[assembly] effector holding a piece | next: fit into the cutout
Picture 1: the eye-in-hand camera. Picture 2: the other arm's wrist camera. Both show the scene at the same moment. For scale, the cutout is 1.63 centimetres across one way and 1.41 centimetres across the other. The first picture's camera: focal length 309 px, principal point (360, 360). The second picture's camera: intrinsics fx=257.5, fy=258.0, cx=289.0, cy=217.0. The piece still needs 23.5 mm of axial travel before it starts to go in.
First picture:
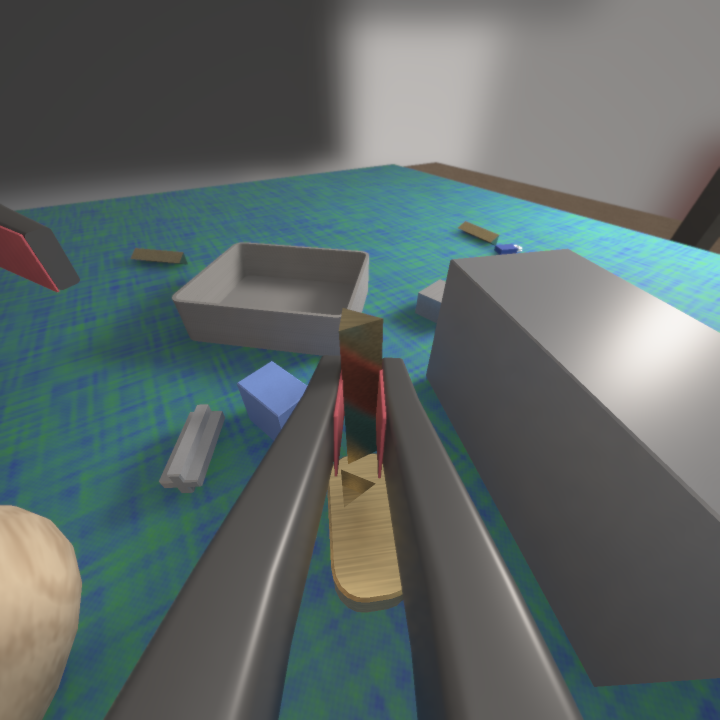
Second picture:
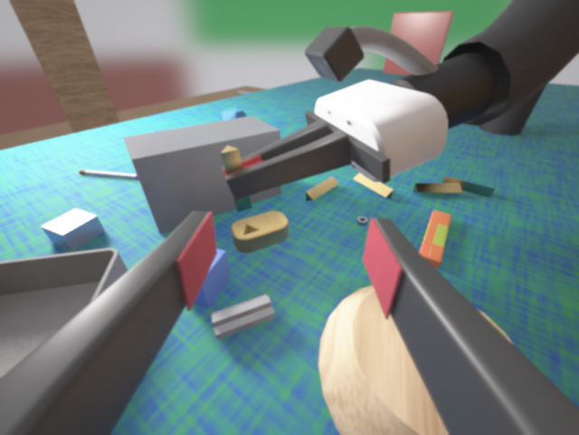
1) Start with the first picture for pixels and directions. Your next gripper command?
Swing the piece's tail end 6° to the near side, pivoting on its tip. Twist it 9° counterclockwise, as seen from its tail end. Move the piece 2.2 mm left and 2.7 mm to the near side. Then guide it straight in.
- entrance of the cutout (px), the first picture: (353, 486)
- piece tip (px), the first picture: (359, 449)
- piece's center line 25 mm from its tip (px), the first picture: (357, 399)
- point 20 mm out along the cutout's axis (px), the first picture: (353, 460)
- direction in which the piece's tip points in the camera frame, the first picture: [0.02, 0.81, 0.58]
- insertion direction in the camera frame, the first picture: [-0.01, 0.74, 0.67]
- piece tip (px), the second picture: (244, 207)
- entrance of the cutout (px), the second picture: (250, 229)
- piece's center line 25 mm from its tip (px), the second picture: (237, 183)
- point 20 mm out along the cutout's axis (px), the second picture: (248, 211)
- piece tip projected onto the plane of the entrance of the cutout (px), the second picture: (246, 228)
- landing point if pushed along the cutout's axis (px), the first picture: (358, 479)
